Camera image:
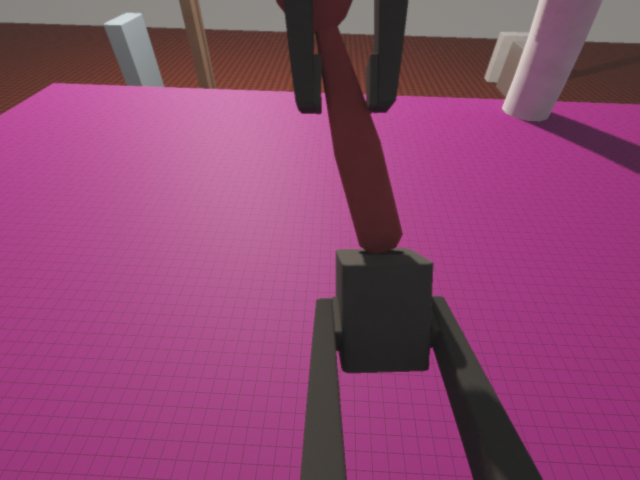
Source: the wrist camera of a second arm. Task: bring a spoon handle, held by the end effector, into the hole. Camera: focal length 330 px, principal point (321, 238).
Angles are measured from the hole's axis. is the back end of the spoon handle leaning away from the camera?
no
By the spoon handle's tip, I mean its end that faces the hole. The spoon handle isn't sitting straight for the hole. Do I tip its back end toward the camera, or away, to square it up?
Away
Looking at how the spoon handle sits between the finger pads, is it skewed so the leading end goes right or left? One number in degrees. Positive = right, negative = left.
16
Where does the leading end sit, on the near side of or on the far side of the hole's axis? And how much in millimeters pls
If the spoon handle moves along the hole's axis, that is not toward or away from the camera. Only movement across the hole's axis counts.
3.0 mm to the near side
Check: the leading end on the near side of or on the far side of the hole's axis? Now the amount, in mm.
3.0 mm to the near side
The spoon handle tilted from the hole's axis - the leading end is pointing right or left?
right
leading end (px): (383, 249)
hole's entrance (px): (381, 252)
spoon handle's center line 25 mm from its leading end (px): (366, 183)
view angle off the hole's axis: 79°
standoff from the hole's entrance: 1.5 mm
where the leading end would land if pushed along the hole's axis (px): (383, 253)
